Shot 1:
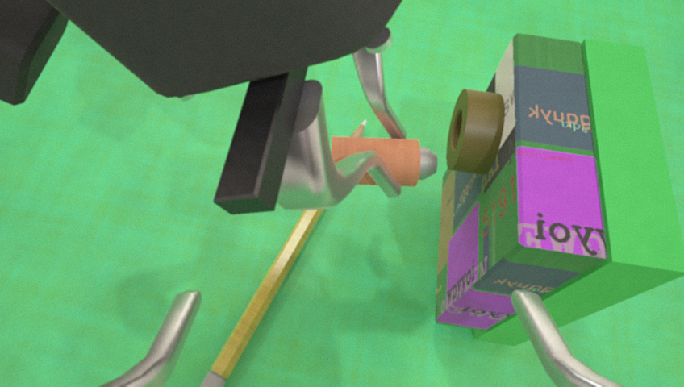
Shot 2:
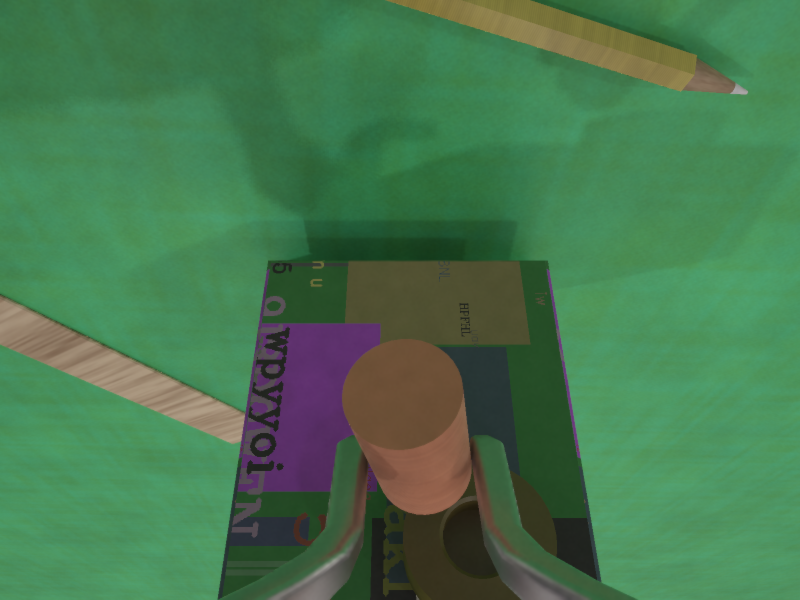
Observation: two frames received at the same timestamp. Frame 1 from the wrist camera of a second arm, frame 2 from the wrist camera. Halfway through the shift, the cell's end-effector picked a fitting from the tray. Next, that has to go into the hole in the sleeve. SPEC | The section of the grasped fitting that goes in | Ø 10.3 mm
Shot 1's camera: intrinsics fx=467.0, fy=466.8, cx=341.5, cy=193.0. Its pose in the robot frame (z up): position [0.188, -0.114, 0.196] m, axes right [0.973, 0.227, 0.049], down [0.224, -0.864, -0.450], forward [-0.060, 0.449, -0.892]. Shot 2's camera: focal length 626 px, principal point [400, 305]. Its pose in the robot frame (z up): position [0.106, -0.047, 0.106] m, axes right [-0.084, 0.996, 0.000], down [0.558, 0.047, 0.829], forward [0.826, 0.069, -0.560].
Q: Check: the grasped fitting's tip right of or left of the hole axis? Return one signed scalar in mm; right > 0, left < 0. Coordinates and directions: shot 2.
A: -10.2

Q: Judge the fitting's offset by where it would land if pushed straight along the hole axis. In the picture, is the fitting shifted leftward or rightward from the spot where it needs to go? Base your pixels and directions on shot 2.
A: It's shifted leftward.

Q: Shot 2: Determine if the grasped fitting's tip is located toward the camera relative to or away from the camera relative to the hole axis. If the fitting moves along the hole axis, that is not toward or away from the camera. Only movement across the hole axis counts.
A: away

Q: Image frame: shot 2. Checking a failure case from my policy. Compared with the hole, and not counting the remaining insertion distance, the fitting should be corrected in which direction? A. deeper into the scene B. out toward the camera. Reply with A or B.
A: B

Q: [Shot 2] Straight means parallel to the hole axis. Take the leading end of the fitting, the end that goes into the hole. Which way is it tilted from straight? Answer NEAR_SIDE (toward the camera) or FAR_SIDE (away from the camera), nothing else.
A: FAR_SIDE

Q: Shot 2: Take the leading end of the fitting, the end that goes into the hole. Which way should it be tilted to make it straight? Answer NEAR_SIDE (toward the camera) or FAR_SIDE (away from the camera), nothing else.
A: NEAR_SIDE

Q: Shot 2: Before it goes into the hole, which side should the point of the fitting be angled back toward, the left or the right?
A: It should be angled back toward the left.
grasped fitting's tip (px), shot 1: [435, 163]
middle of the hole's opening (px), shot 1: [456, 129]
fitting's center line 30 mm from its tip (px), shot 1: [339, 160]
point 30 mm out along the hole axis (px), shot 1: [358, 115]
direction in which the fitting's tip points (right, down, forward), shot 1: [1.00, 0.03, 0.04]
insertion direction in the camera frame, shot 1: [0.99, 0.15, -0.02]
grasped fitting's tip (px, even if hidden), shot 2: [427, 479]
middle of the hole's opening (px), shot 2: [479, 535]
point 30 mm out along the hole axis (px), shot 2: [505, 472]
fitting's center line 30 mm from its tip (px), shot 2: [404, 400]
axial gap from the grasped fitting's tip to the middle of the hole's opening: 4.3 mm
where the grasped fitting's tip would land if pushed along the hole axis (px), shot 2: [427, 487]
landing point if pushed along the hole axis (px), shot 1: [448, 165]

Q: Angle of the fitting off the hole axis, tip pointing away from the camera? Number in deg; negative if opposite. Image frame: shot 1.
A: 4

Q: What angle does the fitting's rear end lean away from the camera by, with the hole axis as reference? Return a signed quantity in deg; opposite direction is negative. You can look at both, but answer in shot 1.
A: -4
